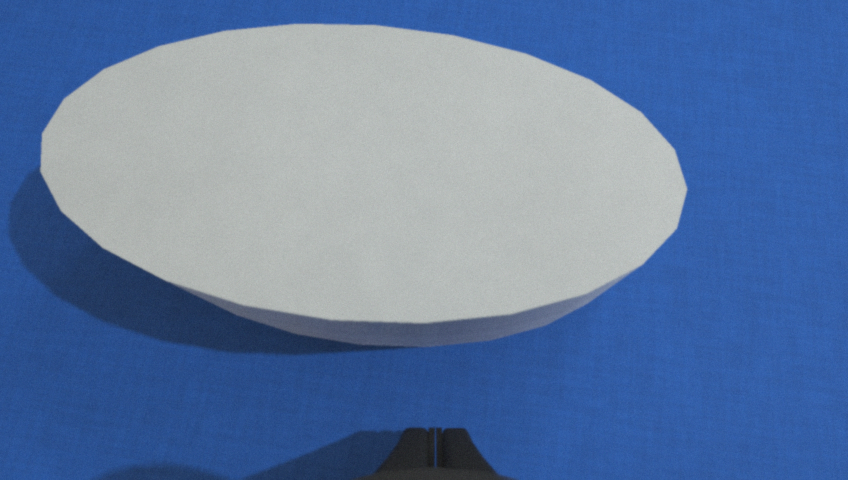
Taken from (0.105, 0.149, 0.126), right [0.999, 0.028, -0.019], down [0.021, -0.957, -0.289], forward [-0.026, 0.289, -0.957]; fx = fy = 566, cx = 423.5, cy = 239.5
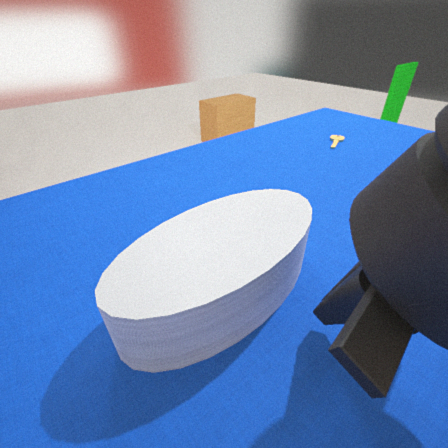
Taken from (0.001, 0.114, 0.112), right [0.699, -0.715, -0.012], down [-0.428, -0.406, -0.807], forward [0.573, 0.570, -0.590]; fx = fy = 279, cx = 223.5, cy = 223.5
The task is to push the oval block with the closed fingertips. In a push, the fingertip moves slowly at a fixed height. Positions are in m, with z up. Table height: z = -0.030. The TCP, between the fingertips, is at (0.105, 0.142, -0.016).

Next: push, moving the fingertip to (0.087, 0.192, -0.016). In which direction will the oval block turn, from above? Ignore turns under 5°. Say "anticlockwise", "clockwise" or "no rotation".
no rotation

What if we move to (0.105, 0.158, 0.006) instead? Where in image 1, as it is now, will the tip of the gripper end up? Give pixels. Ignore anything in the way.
(437, 366)

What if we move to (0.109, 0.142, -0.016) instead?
(452, 445)
